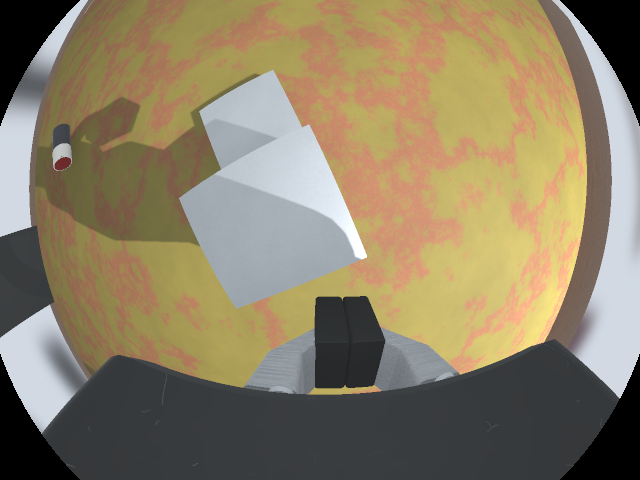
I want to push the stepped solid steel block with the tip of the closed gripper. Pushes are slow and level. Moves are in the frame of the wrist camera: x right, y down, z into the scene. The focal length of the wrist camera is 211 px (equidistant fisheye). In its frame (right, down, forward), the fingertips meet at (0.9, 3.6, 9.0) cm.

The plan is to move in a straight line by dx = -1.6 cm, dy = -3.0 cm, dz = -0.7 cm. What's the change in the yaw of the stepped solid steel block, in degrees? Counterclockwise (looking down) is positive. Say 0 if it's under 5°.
0

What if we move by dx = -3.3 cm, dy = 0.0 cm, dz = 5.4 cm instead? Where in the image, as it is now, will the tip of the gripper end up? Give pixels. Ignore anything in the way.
(286, 291)

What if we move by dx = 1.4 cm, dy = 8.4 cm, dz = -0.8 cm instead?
(359, 442)
